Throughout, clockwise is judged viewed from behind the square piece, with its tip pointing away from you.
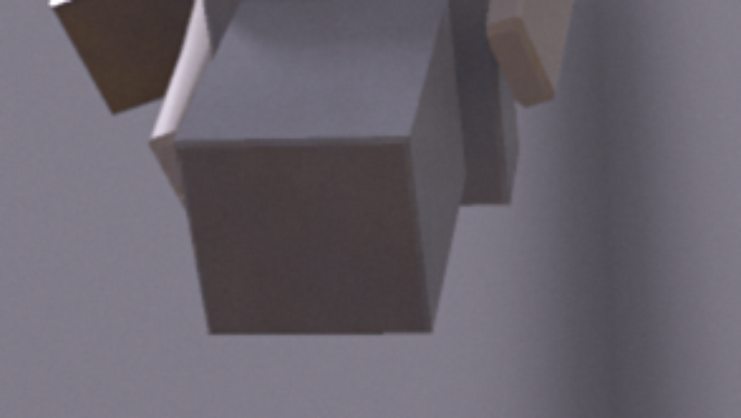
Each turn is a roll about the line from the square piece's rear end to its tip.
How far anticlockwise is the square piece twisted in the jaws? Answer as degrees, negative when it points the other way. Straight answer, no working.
18
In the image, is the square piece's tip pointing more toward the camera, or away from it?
toward
